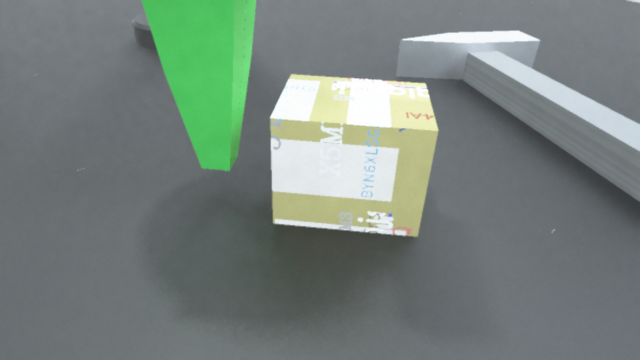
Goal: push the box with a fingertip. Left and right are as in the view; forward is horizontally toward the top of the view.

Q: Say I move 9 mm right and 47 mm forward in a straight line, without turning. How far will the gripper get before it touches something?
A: All the way
